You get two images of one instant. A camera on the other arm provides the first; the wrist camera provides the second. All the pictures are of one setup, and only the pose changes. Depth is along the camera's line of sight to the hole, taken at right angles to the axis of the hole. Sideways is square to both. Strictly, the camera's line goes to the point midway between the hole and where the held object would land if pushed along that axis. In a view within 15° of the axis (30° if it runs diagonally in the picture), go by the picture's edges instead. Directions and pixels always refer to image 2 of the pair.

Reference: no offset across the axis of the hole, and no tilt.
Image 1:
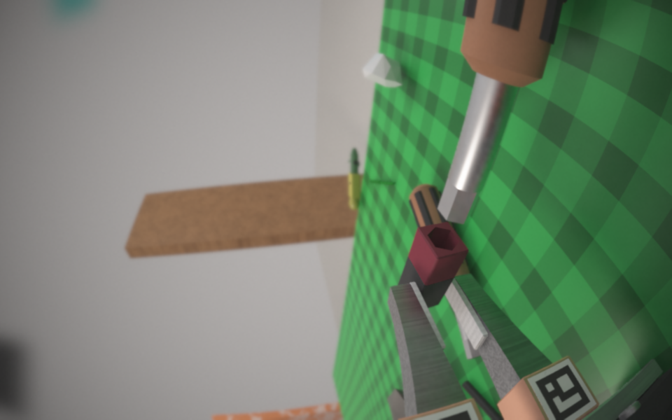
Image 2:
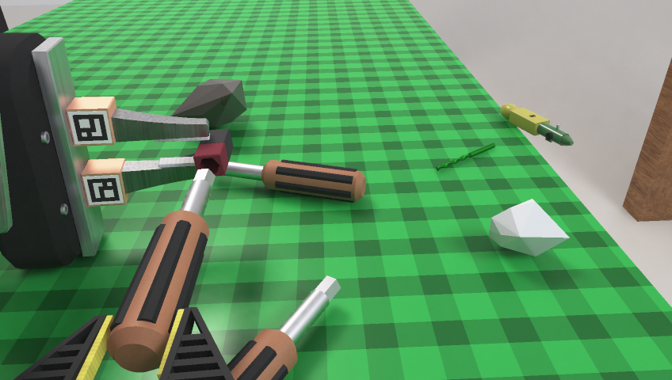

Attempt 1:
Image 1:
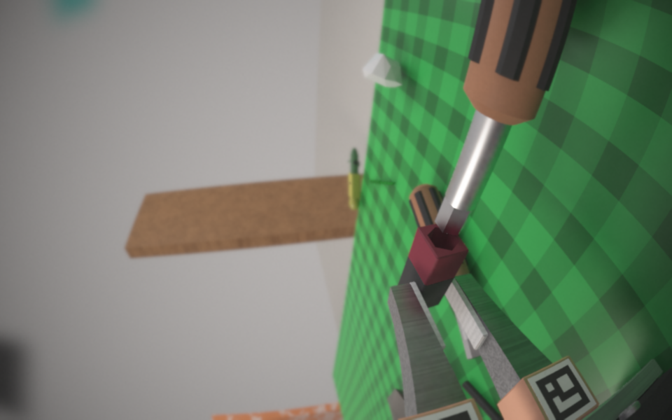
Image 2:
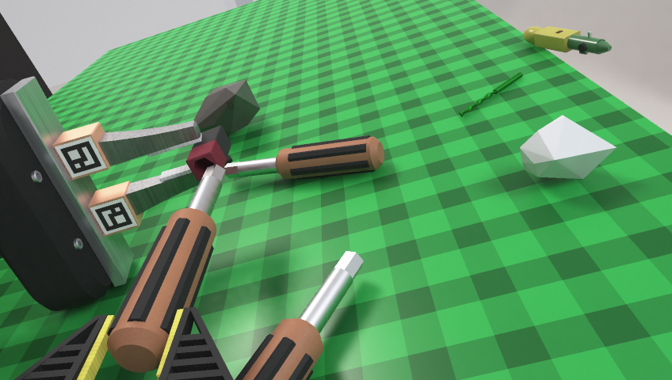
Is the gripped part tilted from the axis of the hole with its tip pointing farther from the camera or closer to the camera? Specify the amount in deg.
Closer, 2.4 degrees

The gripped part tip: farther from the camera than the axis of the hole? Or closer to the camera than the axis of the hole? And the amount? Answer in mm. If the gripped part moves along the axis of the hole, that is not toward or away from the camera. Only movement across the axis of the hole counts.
Farther, 0.2 mm

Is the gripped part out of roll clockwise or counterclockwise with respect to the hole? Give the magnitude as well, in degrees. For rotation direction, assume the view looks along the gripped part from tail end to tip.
Counterclockwise, 2.0 degrees

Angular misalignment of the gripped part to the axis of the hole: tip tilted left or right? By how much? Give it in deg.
Right, 2.4 degrees

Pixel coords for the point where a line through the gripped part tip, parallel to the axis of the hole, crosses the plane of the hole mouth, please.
(216, 171)

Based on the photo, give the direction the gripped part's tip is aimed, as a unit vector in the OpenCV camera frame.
[0.02, -0.52, 0.85]

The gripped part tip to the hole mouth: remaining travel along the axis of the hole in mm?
0.4 mm

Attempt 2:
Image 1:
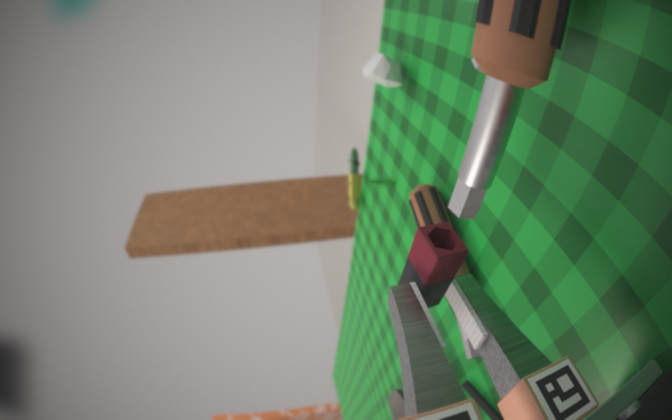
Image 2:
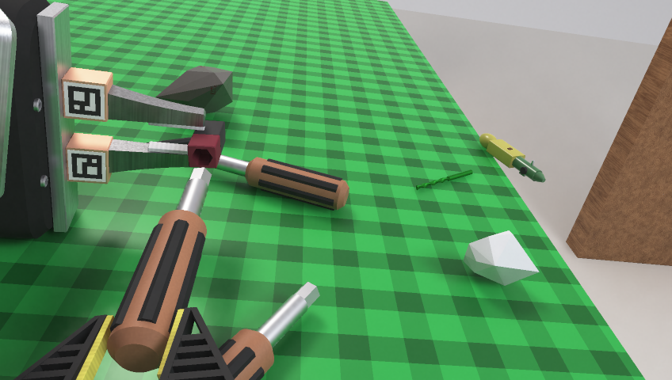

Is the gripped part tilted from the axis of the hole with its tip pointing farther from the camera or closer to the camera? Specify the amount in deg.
0.0 degrees

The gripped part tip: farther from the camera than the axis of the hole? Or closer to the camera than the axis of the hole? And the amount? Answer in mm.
Farther, 3.4 mm

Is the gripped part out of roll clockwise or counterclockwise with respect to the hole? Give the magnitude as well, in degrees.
Counterclockwise, 9.2 degrees

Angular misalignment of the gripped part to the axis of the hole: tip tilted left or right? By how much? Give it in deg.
Left, 0.6 degrees

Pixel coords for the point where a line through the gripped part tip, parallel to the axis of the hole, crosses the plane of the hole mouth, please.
(205, 165)

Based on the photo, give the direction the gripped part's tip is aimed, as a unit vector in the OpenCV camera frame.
[-0.06, -0.51, 0.86]

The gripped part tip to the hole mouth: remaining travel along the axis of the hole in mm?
8.3 mm
